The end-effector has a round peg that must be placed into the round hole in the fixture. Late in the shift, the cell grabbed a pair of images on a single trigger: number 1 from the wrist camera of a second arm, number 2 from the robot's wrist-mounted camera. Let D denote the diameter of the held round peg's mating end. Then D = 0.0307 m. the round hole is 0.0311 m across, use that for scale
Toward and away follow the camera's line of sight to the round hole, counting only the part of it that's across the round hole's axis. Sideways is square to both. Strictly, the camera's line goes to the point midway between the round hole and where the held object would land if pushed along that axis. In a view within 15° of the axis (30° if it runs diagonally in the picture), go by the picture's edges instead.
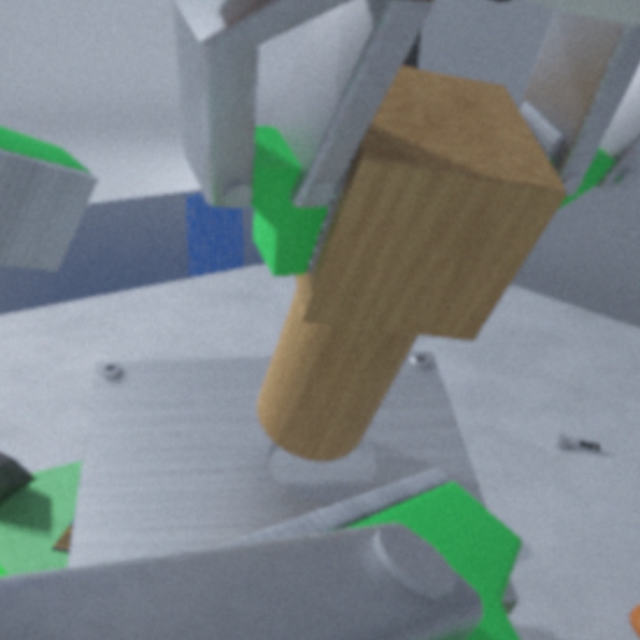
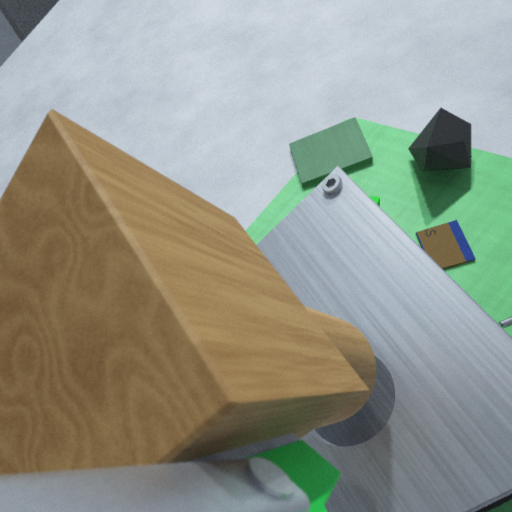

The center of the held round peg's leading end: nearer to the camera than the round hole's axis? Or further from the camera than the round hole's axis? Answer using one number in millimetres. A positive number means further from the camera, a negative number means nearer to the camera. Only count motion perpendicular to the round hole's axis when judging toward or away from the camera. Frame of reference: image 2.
2.5

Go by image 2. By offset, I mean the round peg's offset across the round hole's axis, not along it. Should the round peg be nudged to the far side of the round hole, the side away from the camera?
No

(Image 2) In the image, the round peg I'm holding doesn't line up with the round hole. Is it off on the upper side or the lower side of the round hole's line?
upper

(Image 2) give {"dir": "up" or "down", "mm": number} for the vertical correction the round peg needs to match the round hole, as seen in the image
{"dir": "down", "mm": 3.9}

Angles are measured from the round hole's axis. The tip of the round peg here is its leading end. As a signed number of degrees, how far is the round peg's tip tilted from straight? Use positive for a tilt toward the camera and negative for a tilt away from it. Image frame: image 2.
-8°

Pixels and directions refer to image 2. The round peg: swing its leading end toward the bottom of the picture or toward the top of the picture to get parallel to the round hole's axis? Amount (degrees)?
down, 9°

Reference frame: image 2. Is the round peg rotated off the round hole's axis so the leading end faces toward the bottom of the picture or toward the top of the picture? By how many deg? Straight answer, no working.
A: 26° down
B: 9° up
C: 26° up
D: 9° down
B
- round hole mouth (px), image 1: (321, 458)
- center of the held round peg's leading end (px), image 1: (310, 415)
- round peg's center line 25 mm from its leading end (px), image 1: (337, 355)
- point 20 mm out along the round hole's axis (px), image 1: (327, 413)
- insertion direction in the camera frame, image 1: [-0.01, 0.72, 0.69]
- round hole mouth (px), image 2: (342, 396)
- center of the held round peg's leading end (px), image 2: (319, 370)
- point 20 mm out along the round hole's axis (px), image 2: (315, 384)
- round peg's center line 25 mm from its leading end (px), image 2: (282, 369)
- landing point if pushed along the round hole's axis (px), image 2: (340, 381)
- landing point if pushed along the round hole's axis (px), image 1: (306, 453)
